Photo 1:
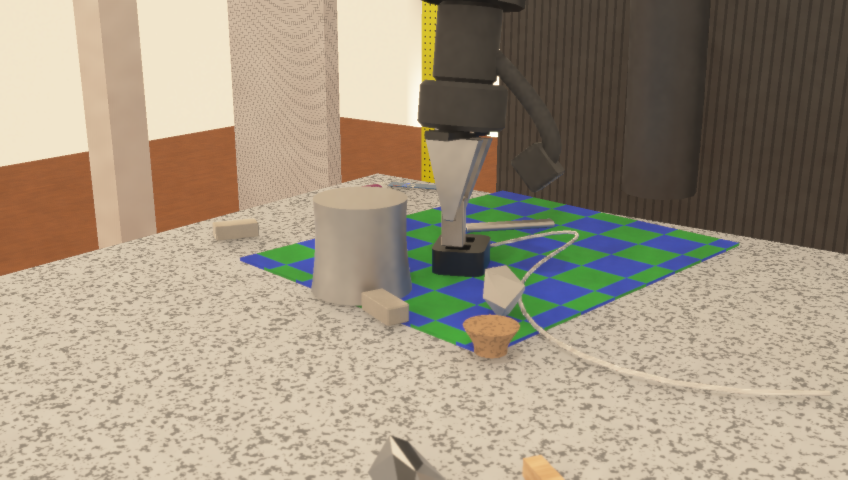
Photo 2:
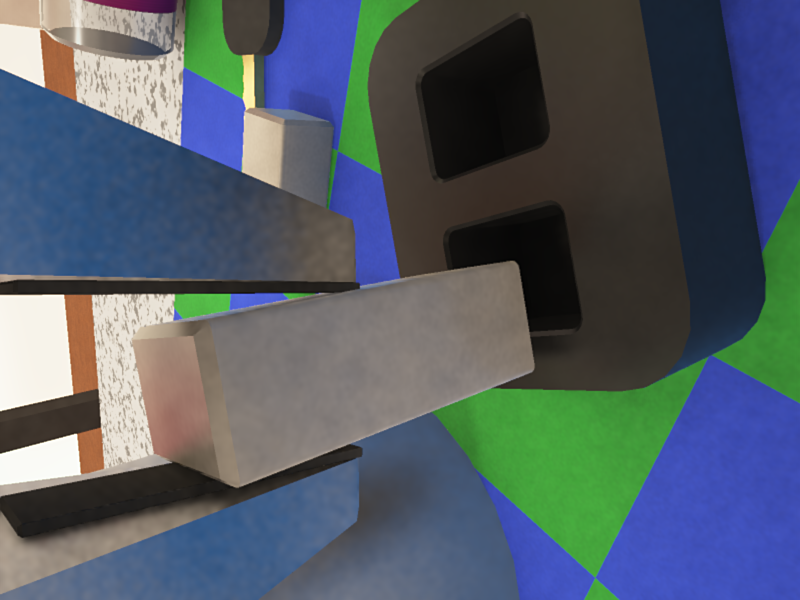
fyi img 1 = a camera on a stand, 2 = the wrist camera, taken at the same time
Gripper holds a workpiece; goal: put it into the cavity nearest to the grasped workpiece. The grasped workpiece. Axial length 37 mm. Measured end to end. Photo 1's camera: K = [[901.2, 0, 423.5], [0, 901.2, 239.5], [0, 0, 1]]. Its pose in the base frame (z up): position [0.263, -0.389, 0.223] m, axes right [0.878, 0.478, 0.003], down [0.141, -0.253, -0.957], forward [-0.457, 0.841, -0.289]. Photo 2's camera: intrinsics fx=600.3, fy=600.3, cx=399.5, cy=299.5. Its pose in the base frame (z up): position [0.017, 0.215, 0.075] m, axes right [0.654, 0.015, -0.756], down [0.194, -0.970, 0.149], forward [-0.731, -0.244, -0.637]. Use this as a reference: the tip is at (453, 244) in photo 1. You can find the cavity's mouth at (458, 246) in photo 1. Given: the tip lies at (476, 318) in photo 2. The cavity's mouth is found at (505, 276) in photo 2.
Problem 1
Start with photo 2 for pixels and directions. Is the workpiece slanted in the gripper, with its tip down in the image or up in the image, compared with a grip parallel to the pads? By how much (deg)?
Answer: up, 8.5°
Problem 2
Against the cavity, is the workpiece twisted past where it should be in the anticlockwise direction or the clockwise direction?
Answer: clockwise
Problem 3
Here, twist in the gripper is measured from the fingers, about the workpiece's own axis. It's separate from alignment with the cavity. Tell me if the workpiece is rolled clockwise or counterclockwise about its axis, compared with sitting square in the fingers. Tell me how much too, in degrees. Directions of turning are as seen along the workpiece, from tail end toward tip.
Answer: counterclockwise, 3.7°
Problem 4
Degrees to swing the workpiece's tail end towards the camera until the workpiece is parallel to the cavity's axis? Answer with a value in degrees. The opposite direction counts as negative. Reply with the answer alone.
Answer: -0.4
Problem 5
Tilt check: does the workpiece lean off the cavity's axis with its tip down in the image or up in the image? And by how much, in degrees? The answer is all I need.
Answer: up, 0.8°
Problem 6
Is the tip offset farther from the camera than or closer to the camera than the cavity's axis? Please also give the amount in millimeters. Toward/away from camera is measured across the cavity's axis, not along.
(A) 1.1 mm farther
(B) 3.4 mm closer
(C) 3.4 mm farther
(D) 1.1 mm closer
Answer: C
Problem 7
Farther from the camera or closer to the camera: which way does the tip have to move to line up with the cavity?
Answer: closer
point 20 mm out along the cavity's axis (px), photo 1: (458, 221)
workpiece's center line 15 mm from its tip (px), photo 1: (453, 225)
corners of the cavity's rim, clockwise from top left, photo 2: (443, 232), (559, 202), (580, 329), (462, 337)
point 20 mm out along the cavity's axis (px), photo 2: (374, 301)
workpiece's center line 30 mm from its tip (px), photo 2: (249, 380)
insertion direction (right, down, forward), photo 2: [0.76, -0.15, 0.64]
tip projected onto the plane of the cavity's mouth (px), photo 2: (492, 314)
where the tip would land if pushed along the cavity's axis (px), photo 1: (453, 248)
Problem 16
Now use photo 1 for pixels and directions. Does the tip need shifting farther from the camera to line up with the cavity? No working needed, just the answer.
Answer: yes
